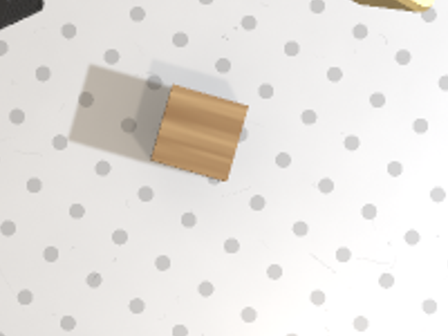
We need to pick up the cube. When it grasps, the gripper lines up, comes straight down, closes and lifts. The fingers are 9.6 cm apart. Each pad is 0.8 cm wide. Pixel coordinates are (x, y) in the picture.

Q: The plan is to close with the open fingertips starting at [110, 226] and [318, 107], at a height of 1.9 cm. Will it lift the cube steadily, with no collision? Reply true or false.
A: false
